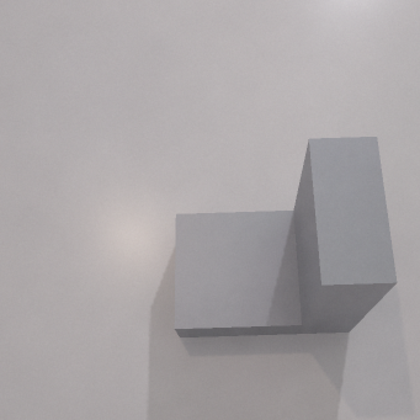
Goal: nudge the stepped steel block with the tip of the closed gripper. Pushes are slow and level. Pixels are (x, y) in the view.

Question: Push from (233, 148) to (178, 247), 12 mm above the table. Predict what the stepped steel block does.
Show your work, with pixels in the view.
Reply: In the view, it goes mostly down.
The center of mass is at (294, 258). Projected to the push's height, it's at (291, 269).
The push's line passes left of the center of mass.
Pushing down, left of the center of mass, turns it counterclockwise.
Answer: It slides, and turns counterclockwise by about 30° (seen from above).
